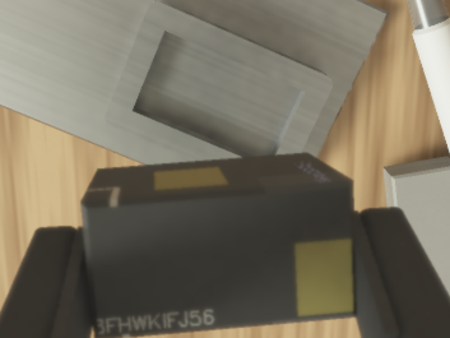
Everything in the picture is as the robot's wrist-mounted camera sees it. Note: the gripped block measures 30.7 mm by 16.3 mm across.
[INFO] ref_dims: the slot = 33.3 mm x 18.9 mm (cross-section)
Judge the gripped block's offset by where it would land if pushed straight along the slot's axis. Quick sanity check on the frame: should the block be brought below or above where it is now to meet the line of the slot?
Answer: Above

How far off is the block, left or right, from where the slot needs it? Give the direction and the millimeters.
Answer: 3.2 mm left

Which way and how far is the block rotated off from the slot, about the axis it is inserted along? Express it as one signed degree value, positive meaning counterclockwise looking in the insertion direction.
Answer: +27.0°

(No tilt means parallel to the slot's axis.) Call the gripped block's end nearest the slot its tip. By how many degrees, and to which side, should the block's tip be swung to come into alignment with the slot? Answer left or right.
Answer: 3.4 degrees, right

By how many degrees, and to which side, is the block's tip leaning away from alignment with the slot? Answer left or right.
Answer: 3.4 degrees, left

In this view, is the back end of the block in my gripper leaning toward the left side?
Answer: No

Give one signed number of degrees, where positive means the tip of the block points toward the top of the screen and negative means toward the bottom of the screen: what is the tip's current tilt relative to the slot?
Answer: -7.2

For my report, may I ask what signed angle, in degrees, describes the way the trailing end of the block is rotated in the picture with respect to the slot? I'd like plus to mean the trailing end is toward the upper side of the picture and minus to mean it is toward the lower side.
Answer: +7.2°
